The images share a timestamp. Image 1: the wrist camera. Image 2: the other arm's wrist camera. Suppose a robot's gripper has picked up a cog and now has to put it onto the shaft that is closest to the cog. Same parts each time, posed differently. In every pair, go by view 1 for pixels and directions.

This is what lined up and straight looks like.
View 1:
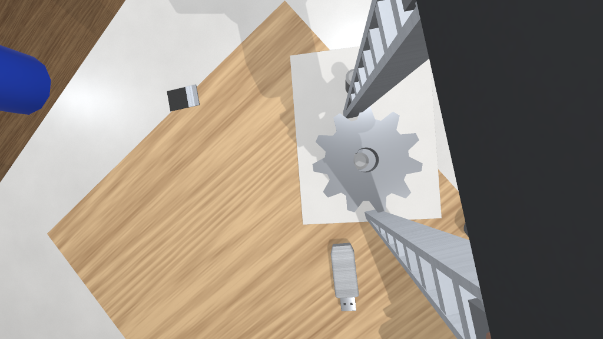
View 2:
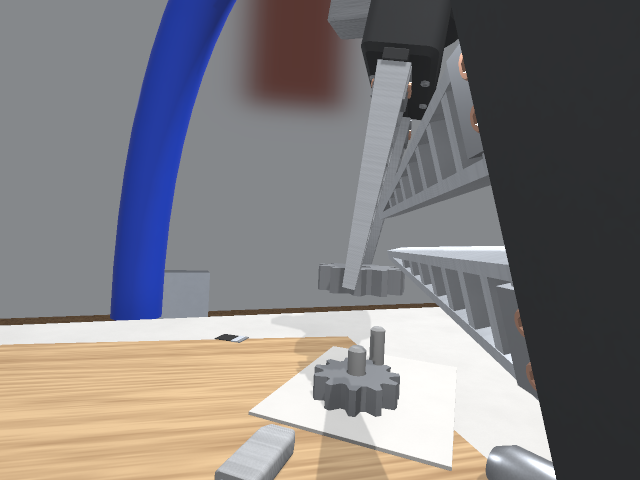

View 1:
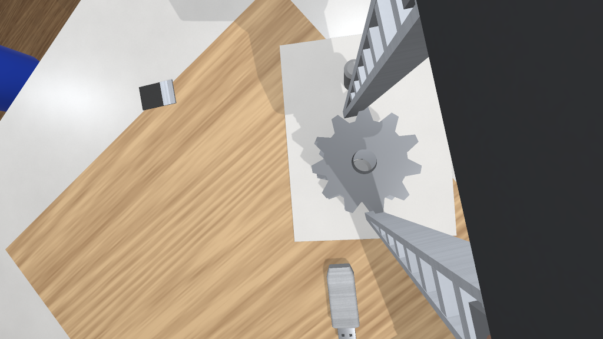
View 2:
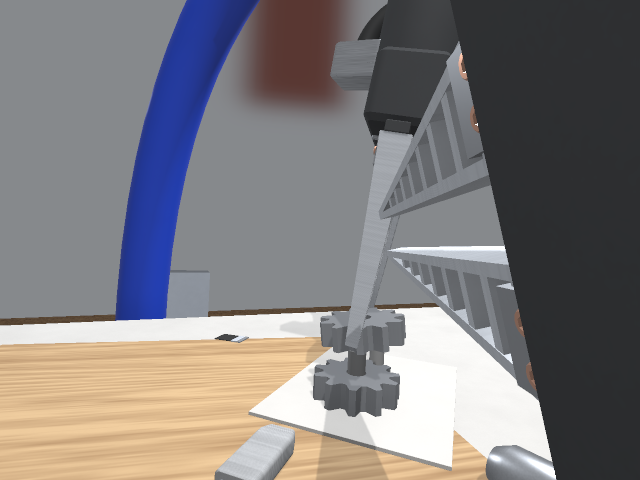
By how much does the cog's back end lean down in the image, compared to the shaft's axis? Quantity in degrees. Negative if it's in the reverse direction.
4

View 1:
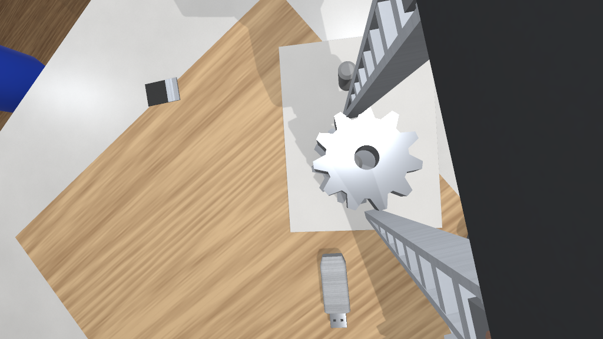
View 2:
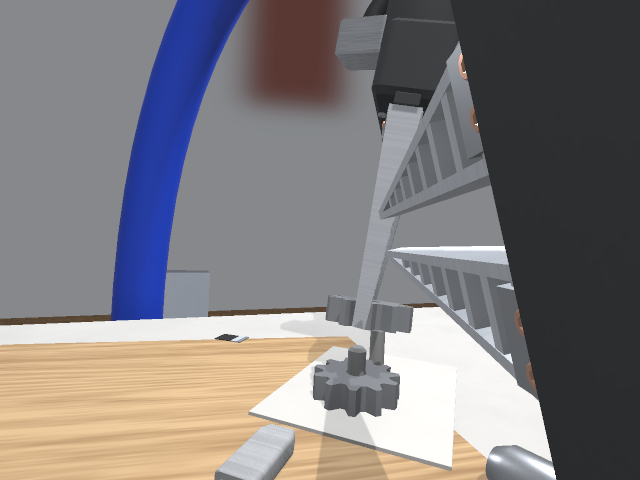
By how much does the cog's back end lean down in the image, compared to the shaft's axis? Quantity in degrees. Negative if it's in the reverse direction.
-7

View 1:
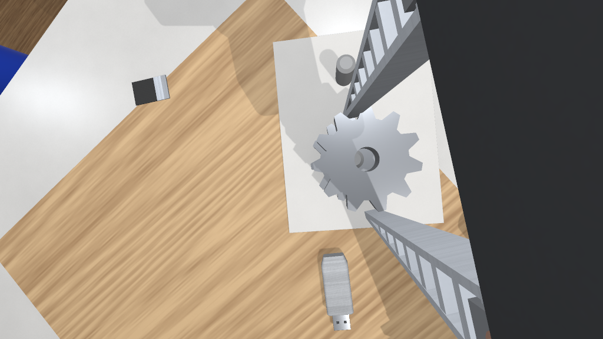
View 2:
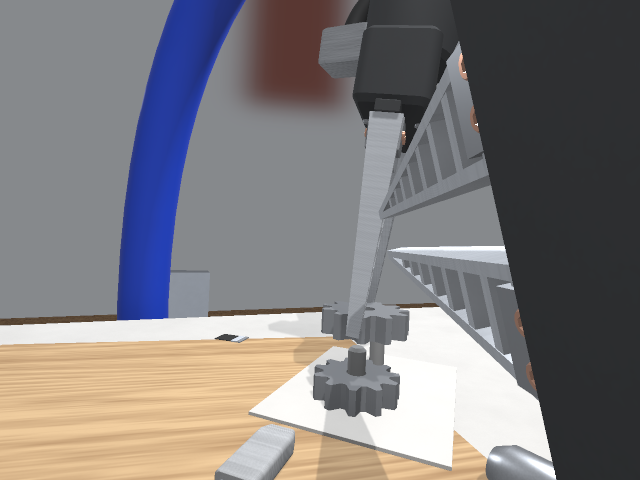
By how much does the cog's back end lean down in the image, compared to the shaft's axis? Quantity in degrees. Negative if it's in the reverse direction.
0
